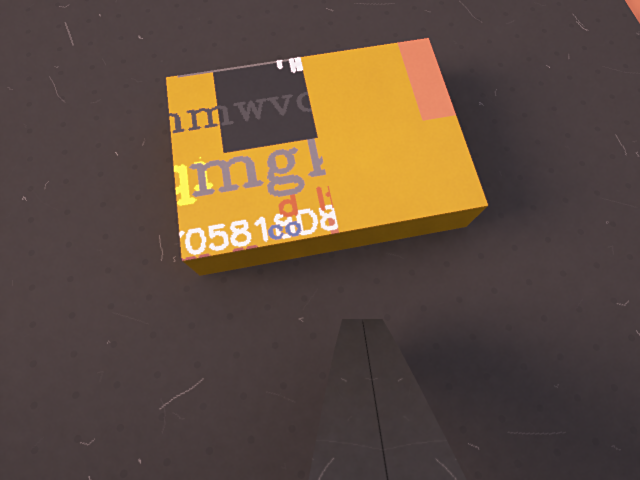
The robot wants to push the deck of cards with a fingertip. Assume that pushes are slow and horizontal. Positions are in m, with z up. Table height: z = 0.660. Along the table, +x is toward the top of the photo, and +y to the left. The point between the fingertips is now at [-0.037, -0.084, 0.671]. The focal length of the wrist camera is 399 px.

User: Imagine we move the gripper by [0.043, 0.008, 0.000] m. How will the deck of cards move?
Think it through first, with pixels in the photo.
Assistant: The push goes from [360, 340] to [328, 190].
In the photo, it goes mostly up.
The center of mass is at [318, 152].
The push's line passes through the center of mass.
Pushing up, through the center of mass, slides it with almost no turn.
Answer: It slides along with almost no turn.
